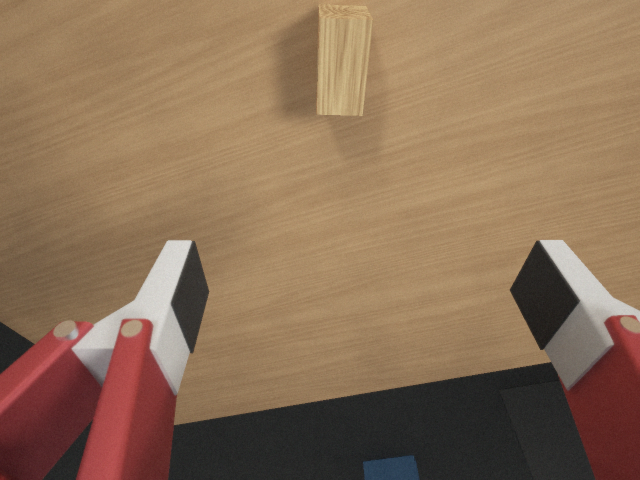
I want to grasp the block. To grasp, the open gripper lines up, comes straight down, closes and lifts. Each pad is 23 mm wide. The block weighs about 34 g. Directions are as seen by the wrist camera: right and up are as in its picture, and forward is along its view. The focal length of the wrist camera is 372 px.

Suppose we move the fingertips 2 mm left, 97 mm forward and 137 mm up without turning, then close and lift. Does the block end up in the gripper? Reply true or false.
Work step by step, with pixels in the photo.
Open fingertips: [252, 20] and [429, 22]
Their height above the table: 15 mm
Way in: clear.
The fingers overlap it by 22 mm from their tips.
Width at the pads: 28 mm
Once gripped, the pads press on it head-on.
Weight: about 34 g
Center of mass: [340, 61], 21 mm horizontally from the middle of where it's gripped
The pads can hold that.
Answer: true

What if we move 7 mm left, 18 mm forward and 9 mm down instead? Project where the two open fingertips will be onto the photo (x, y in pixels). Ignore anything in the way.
[198, 288] and [475, 286]

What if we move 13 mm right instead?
[242, 267] and [560, 266]
